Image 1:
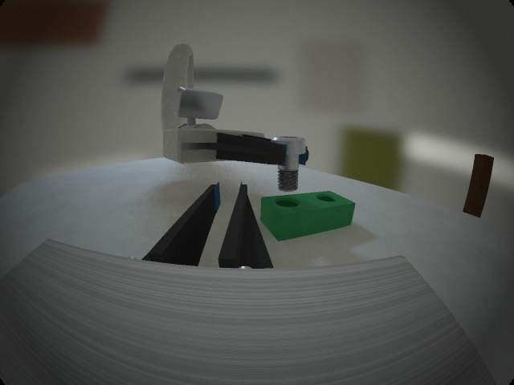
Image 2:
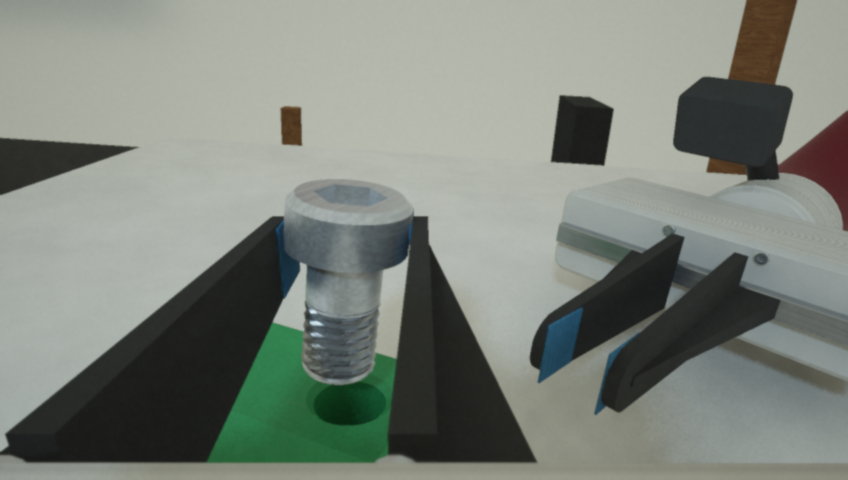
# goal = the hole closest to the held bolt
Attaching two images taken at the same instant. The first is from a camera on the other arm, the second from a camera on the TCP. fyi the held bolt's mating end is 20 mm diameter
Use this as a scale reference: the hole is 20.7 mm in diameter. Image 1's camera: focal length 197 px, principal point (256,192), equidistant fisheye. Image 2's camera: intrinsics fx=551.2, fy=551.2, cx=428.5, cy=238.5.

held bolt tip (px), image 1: (287,188)
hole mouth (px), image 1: (286,202)
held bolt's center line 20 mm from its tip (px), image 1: (288,168)
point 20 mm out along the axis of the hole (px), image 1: (288,182)
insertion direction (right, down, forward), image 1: [-0.03, 0.95, 0.31]
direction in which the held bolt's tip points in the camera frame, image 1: [0.02, 0.94, 0.34]
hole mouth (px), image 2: (350,396)
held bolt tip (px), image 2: (338,364)
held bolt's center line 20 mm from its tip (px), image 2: (343,299)
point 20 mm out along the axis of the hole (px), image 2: (350,335)
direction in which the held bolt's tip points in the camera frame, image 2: [-0.12, 0.93, 0.36]
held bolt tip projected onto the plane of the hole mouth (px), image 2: (338,402)
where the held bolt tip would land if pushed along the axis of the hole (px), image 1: (286,200)

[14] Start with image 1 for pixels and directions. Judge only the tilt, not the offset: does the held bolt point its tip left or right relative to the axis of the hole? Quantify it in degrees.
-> 2.8° right

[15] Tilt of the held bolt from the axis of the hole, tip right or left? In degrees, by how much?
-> 2.8° right

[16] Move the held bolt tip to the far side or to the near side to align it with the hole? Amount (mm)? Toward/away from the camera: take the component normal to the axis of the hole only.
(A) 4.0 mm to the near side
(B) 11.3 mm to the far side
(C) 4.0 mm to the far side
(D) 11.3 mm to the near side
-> A

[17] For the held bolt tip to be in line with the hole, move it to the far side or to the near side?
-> near side

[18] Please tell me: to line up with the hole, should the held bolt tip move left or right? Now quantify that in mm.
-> 0.5 mm right

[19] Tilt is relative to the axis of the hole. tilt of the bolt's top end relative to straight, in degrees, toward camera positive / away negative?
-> +2.8°

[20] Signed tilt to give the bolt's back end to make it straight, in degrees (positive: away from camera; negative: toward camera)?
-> +2.8°

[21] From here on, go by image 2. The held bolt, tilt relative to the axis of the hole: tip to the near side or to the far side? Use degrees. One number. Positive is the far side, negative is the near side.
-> 1.2

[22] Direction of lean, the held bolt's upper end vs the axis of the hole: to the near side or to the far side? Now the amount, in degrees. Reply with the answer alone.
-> 1.2° to the near side
